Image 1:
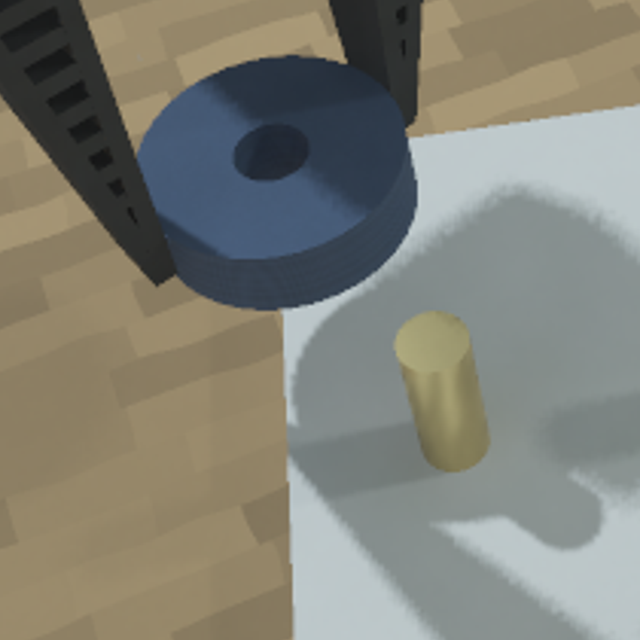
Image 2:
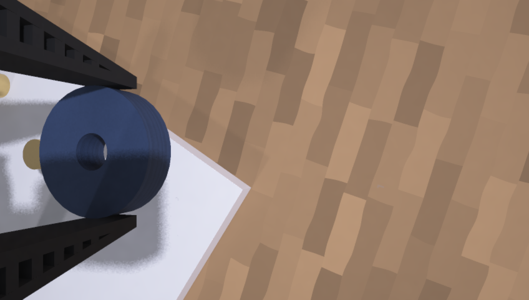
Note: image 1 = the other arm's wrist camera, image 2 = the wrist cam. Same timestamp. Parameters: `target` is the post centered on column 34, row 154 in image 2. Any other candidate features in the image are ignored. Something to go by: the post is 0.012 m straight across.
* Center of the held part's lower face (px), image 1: (288, 206)
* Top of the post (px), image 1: (432, 341)
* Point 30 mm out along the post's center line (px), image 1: (404, 223)
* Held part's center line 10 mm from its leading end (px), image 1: (276, 167)
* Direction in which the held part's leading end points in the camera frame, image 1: [0.02, 0.63, 0.77]
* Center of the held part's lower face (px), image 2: (117, 151)
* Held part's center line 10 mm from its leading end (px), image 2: (99, 151)
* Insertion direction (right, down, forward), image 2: [0.31, 0.01, 0.95]
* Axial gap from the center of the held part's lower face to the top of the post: 0.2 mm
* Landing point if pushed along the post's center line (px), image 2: (118, 151)
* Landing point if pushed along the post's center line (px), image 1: (288, 206)

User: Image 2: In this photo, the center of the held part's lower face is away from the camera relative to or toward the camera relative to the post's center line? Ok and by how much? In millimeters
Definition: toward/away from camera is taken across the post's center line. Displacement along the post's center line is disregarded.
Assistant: Toward, 39.2 mm
